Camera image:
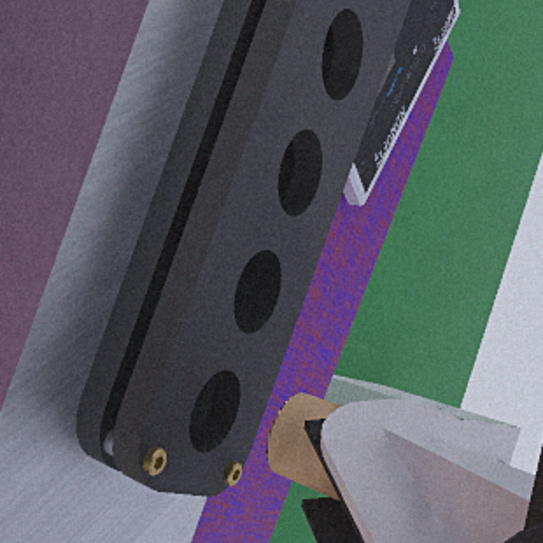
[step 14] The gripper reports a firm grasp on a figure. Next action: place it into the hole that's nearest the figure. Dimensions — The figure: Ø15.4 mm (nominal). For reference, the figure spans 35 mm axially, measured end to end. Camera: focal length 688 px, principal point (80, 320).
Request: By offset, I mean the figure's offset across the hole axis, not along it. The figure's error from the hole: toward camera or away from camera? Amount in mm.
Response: Away from camera, 7 mm.
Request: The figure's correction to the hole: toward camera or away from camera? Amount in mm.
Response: Toward camera, 7 mm.
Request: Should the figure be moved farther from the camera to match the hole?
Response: No
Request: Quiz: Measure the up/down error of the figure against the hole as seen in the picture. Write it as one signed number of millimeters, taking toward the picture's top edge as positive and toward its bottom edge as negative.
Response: +1 mm
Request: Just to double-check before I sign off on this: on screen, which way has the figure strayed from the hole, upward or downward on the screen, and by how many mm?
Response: Upward, 1 mm
